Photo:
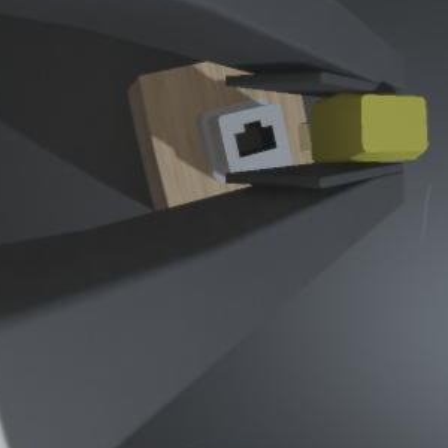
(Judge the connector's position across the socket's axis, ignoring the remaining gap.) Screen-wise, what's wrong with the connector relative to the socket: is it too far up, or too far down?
It's too far up on the screen.
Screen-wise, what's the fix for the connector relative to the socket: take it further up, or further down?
Take it further down on the screen.
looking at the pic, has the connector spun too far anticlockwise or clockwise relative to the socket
clockwise
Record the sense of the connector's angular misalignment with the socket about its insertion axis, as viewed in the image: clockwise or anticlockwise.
clockwise
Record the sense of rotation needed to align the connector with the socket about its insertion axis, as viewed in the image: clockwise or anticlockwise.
anticlockwise
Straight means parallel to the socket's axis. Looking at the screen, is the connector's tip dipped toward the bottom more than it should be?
Yes
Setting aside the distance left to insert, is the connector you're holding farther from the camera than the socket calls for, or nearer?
Farther
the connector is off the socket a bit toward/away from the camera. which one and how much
away, 5.7 mm
